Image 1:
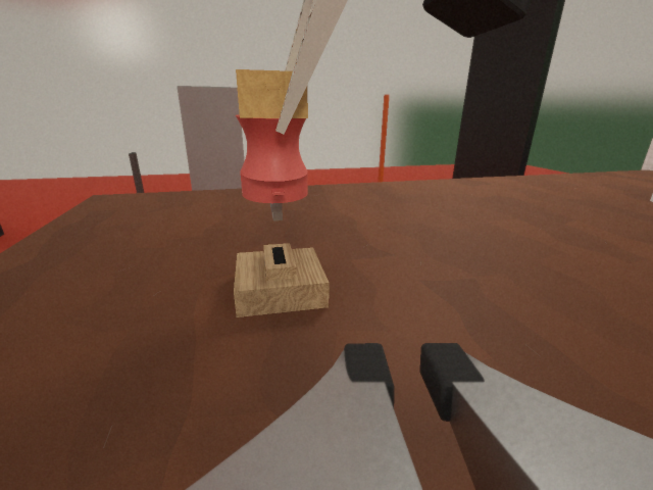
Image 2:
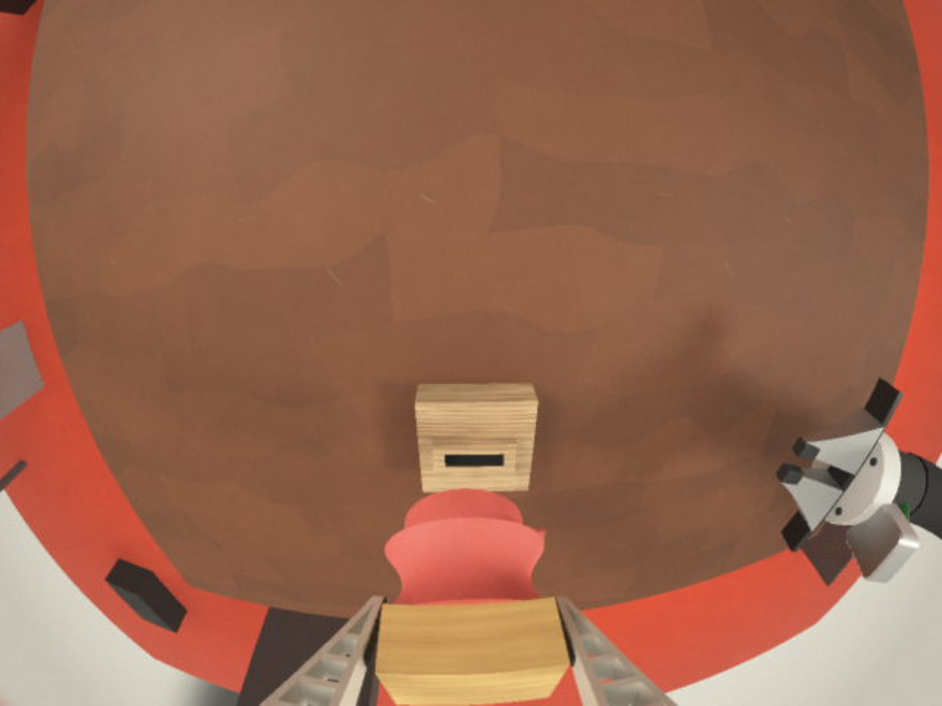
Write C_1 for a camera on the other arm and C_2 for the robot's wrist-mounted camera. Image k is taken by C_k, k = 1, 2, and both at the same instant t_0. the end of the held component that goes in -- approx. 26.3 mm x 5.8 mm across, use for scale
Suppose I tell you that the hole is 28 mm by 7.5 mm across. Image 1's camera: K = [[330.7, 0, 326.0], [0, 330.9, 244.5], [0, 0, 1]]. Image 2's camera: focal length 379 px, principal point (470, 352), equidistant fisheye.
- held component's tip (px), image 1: (276, 214)
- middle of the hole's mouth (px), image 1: (278, 255)
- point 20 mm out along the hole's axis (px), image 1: (277, 226)
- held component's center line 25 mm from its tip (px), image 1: (274, 175)
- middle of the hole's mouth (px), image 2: (474, 460)
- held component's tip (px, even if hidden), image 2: (462, 500)
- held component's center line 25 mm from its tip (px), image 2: (464, 546)
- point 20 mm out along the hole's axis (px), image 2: (475, 489)
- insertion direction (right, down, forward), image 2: [-0.02, -0.39, 0.92]
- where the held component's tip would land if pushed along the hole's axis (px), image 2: (462, 460)
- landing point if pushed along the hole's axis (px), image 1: (278, 251)
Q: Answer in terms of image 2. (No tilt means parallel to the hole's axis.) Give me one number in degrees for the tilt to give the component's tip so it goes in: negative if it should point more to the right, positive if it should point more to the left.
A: -1.7°
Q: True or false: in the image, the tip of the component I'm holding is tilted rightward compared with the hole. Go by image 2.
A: False
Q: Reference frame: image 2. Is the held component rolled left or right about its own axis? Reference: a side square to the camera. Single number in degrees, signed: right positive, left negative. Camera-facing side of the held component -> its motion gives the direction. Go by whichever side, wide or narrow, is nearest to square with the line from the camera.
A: +1.1
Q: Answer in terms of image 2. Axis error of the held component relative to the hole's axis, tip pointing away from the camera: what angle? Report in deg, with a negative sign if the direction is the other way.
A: 0.0
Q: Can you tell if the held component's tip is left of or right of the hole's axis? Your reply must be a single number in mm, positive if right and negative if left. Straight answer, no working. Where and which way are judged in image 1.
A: -0.2
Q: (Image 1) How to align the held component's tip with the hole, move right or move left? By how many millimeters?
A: 0.2 mm right
